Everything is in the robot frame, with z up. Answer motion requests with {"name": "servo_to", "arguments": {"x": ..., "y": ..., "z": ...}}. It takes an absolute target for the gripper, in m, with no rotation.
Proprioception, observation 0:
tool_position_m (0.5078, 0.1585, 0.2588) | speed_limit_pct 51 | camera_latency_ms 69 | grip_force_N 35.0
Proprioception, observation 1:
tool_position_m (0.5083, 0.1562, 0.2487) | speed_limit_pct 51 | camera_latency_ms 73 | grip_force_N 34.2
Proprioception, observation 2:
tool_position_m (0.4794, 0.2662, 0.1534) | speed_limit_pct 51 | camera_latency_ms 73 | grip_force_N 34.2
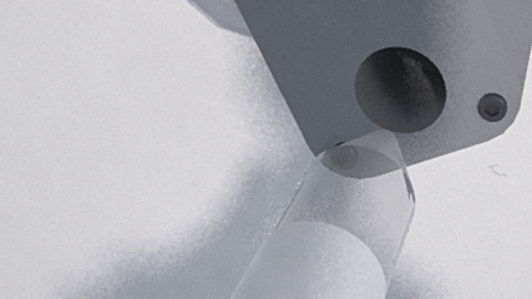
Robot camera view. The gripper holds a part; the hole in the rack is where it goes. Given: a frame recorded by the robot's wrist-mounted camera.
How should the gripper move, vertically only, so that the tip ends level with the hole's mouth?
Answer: {"name": "servo_to", "arguments": {"x": 0.4794, "y": 0.2662, "z": 0.1331}}

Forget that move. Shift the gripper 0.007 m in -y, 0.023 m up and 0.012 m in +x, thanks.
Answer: {"name": "servo_to", "arguments": {"x": 0.4914, "y": 0.2592, "z": 0.1764}}
